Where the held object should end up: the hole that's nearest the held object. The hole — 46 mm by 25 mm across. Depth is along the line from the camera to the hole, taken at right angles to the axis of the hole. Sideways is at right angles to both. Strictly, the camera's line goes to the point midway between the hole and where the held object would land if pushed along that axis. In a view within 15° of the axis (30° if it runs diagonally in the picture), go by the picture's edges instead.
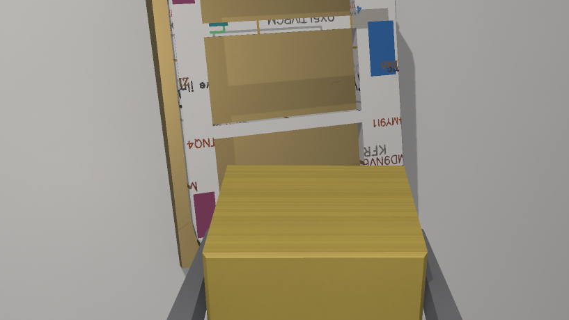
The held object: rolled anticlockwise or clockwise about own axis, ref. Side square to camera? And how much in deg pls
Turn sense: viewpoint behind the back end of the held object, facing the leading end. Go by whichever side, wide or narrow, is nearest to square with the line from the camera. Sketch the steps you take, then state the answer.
Across its leading end, its midline runs from [233, 205] to [398, 205]
Square to the camera, that would run from [233, 205] to [398, 205]
So it's rolled about 0°
Final answer: 0 deg
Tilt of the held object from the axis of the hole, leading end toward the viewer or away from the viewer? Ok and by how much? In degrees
away, 8 deg
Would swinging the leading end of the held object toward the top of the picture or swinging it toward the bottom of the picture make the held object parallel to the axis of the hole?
down
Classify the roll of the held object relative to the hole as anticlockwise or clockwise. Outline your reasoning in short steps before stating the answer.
Across its leading end, its midline runs from [233, 205] to [398, 205]
Matched to the hole, that would run from [233, 208] to [398, 203]
So it's rolled about 2° clockwise
Final answer: clockwise
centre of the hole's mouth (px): [294, 171]
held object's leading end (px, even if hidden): [316, 205]
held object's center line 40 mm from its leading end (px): [315, 293]
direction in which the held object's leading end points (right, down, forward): [-0.04, -0.41, 0.91]
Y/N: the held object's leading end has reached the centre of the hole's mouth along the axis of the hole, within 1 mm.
no
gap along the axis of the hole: 26.6 mm
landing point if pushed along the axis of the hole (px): [287, 187]
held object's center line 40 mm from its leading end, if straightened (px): [377, 244]
